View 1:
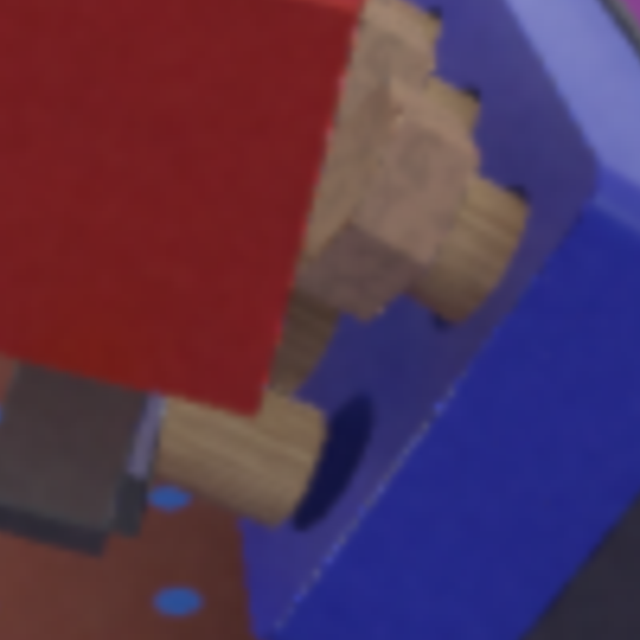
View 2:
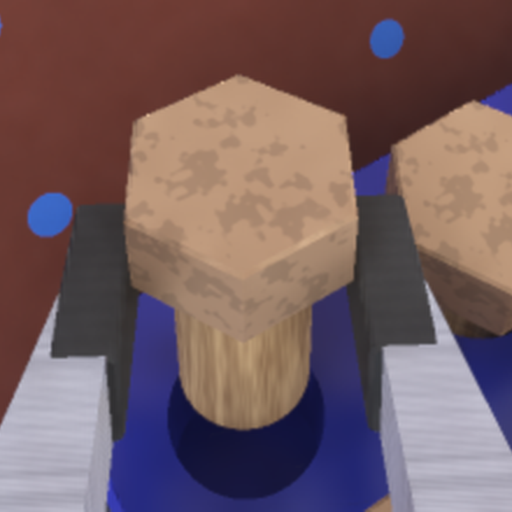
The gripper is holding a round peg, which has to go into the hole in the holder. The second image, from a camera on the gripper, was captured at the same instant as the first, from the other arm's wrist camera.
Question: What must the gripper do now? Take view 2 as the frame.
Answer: Swing the round peg's back end 8 deg towards the camera, pivoting on its tip. Shift the round peg 5.4 mm towards the camera. Then push it straight in.
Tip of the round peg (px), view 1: x=296, y=470
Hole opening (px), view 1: x=331, y=462
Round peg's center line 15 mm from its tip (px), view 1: x=200, y=431
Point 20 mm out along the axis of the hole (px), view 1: x=210, y=399
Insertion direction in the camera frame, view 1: [0.86, 0.42, 0.28]
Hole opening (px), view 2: x=246, y=412
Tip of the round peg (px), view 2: x=244, y=364
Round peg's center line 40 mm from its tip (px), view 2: x=240, y=174
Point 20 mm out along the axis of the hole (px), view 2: x=244, y=349
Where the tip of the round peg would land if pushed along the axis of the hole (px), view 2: x=244, y=371
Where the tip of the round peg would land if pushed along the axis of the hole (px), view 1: x=311, y=478

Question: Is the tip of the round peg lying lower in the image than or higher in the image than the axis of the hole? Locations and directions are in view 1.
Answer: Lower

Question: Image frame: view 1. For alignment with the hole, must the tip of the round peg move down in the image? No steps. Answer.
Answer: No

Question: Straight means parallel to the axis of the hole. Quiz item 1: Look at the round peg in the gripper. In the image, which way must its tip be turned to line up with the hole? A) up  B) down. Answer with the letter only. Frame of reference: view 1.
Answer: B

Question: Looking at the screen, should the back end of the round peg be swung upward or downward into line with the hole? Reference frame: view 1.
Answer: upward
